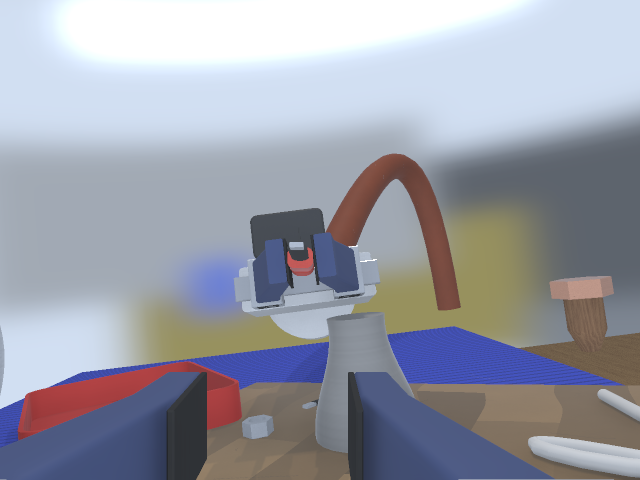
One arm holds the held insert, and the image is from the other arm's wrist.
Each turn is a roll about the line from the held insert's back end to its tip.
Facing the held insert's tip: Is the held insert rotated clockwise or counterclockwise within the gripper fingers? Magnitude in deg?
Clockwise, 6.8°

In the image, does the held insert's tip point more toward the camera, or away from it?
Toward

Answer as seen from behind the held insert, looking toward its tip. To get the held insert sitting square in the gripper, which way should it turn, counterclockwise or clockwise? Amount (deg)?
Clockwise, 6.8°
